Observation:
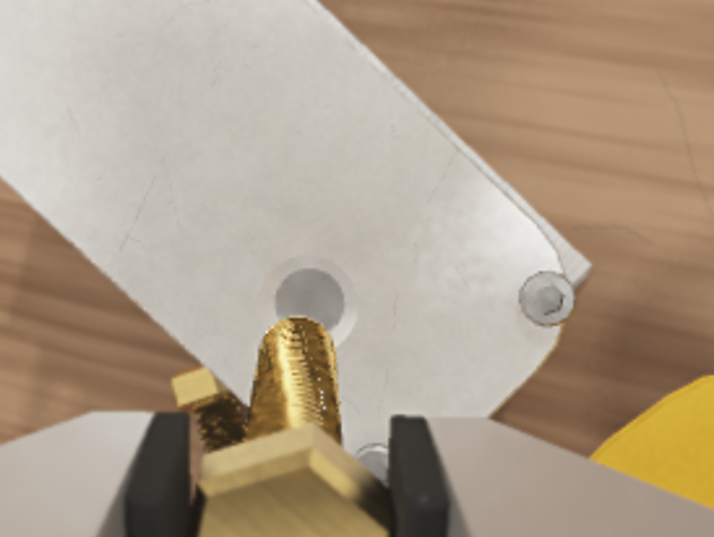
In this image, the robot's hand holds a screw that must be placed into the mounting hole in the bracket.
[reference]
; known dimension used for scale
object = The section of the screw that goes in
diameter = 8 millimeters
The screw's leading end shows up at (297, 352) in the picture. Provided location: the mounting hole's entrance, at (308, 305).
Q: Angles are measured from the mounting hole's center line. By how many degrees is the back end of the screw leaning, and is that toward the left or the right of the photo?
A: 5°, toward the right.

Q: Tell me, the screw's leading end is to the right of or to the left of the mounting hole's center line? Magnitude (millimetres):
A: Right, 1 mm

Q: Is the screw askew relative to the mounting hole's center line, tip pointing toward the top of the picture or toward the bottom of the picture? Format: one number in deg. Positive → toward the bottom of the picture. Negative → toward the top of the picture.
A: -5

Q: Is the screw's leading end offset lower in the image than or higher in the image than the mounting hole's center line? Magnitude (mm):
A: Lower, 2 mm

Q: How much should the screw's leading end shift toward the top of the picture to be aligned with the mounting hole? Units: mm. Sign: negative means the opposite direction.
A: 2

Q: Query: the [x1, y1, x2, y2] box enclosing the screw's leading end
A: [260, 316, 334, 387]

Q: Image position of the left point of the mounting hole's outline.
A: (272, 304)

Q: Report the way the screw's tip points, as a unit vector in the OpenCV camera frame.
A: [0.01, -0.28, 0.96]

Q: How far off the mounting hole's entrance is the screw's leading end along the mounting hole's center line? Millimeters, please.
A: Can't tell exactly from nearly end-on: probably 19 to 34 mm. A side view would help.

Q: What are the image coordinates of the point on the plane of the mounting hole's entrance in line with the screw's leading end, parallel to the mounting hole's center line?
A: (315, 322)

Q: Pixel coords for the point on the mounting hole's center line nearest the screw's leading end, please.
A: (289, 331)

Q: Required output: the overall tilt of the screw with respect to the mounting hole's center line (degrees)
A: 7 degrees
